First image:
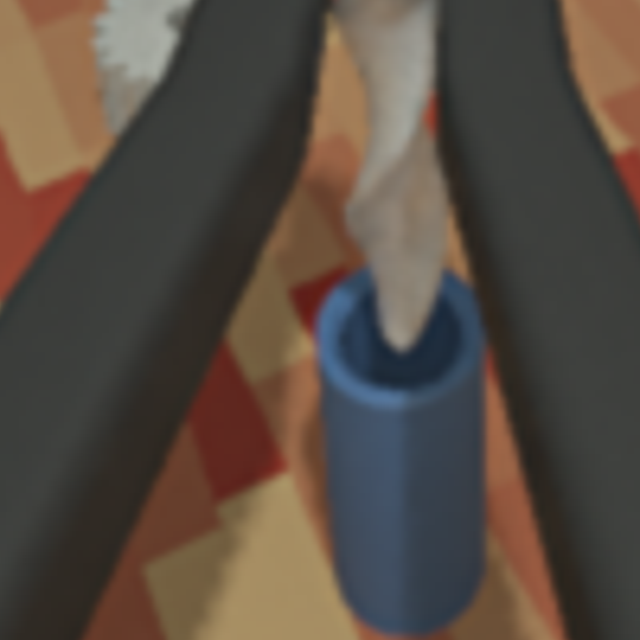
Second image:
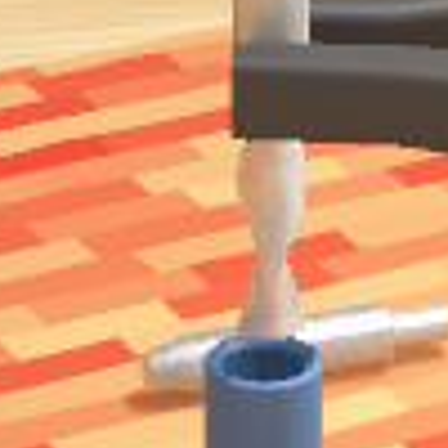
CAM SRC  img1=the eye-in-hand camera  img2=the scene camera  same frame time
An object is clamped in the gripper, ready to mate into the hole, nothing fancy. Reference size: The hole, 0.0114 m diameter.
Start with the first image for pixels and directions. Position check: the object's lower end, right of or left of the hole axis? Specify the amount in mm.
right, 0.2 mm
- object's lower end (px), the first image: (401, 304)
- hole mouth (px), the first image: (400, 326)
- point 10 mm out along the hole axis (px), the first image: (396, 250)
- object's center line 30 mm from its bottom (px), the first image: (390, 56)
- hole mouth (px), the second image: (263, 358)
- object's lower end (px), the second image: (269, 331)
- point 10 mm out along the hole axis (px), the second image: (263, 291)
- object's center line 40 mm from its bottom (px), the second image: (271, 56)
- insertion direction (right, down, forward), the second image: [-0.05, 0.90, 0.44]
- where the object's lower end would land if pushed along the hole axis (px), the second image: (269, 357)
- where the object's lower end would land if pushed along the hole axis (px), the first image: (402, 333)
